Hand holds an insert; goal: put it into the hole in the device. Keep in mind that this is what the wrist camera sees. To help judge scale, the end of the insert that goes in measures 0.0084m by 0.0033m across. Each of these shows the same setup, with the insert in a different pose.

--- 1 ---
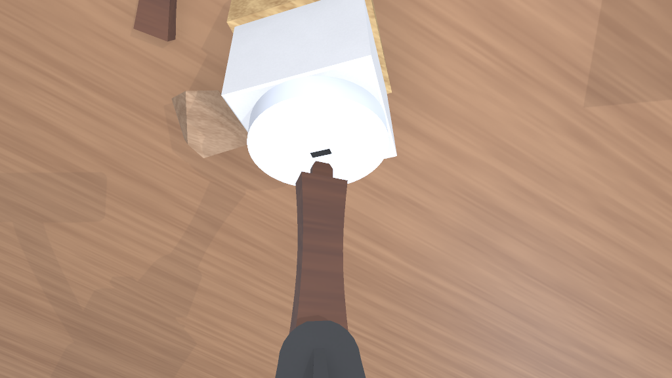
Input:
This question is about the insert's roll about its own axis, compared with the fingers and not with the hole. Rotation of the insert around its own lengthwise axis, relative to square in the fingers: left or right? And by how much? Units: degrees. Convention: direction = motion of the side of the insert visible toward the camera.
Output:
Right, 16°
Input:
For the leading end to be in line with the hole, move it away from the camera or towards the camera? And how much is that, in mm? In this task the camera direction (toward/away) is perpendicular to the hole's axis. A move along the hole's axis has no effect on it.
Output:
Away, 4.1 mm
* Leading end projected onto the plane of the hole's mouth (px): (321, 147)

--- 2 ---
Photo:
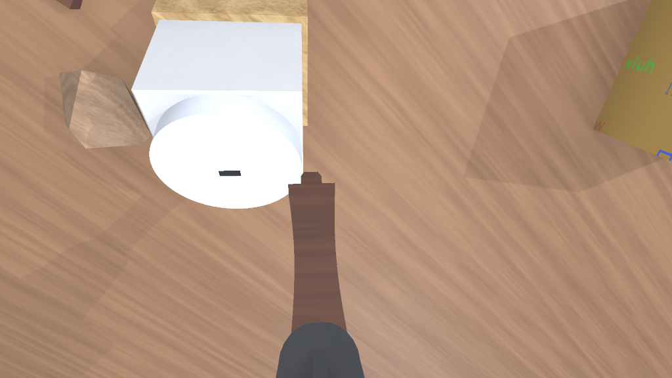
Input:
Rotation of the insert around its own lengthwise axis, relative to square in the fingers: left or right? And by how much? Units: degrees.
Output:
0°
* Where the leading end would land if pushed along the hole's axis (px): (310, 173)

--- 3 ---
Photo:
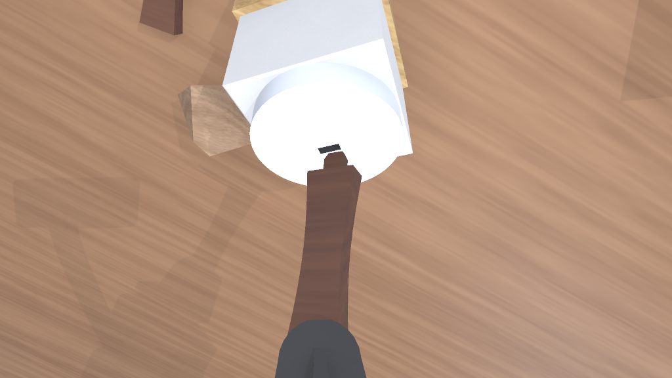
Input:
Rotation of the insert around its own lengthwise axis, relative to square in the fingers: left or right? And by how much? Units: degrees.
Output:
Left, 27°
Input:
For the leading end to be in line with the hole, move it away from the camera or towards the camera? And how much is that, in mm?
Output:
Away, 1.4 mm
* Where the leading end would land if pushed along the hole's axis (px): (336, 146)

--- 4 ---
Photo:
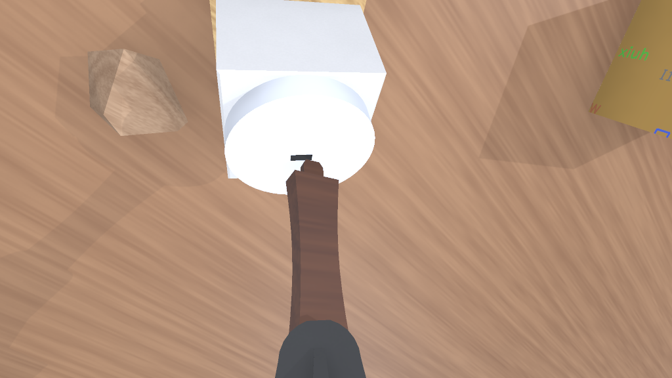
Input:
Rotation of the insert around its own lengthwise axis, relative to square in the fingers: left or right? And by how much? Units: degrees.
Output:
Right, 24°
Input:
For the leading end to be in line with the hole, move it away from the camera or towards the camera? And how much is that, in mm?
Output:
Towards, 0.9 mm
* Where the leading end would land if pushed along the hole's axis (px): (310, 157)

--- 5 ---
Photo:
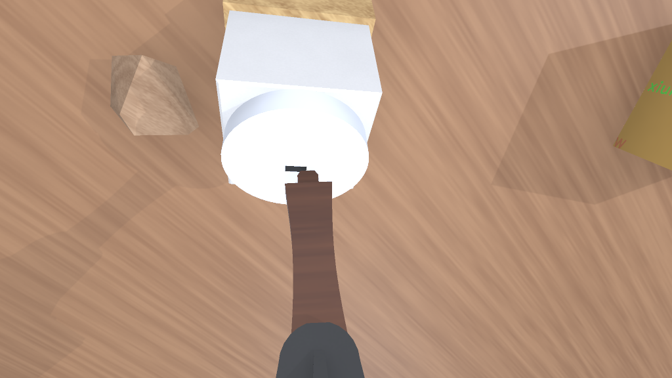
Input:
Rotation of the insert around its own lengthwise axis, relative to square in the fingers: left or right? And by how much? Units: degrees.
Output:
0°
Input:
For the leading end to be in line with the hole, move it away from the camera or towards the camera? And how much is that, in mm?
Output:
Towards, 1.8 mm
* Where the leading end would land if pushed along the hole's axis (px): (307, 171)
